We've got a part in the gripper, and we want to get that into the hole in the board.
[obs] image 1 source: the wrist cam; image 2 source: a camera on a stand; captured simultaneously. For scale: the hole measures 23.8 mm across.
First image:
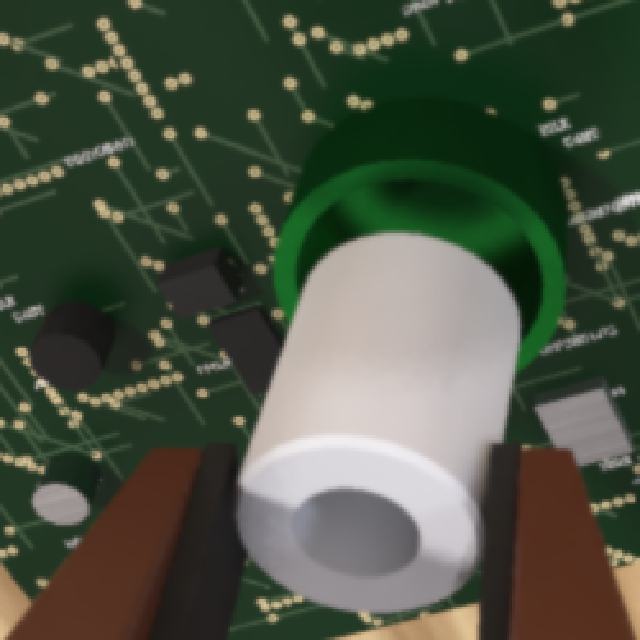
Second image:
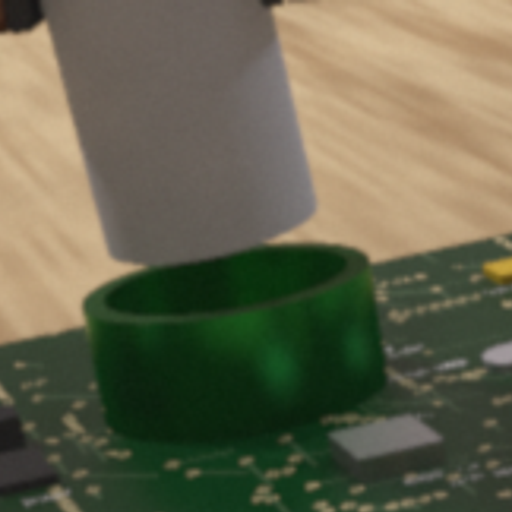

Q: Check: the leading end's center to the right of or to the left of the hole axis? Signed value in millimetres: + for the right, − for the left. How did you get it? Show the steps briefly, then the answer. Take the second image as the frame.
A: Leading end at (212,227), hole at (225,280)
Gap along the axis ≈ 5.3 mm
Pushed straight in, it lands at (222,282)
Its miss has a component of 3.3 px to the left
Scale that way ≈ 10.43 px/mm
Offset = 3.3 / 10.43 = 0.3 mm
Answer: -0.3

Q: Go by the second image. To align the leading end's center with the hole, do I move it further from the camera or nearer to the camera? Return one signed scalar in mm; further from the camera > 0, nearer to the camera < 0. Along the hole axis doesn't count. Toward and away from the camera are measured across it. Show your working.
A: The second image: leading end at (212,227), hole at (225,280)
The first image: leading end at (410,320), hole at (419,284)
Let g be the gap along the axis, d the offset away from the second image's camera, and s the offset to the right in the second image
s ≈ -0.3 mm
In the second image it looks 5.1 mm out along the axis: 0.97 g + 0.23 d = 5.1
In the first image it looks 3.5 mm out along the axis: 0.6 g - 0.75 d - 0.28 s = 3.5
Solving: g = 5.3 mm, d = -0.3 mm
Answer: 0.3

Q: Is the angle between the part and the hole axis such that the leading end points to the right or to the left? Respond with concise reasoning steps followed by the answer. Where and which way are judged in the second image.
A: Leading end at (212,227)
20 mm back along its center line: (161,20)
If it were straight, that would be at (174,16)
The difference has a component of 13.8 px to the left
At about 10.84 px/mm, that's 13.8 / 10.84 = 1.3 mm
Its tail end leans asin(1.3 / 20) = 4° that way, so its leading end points to the right
Answer: Right
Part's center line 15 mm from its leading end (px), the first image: (381,434)
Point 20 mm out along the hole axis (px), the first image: (394,422)
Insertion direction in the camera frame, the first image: [0.03, -0.55, 0.84]
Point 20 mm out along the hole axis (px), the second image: (188,72)
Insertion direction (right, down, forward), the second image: [0.13, 0.91, 0.39]
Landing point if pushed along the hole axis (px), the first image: (416,287)
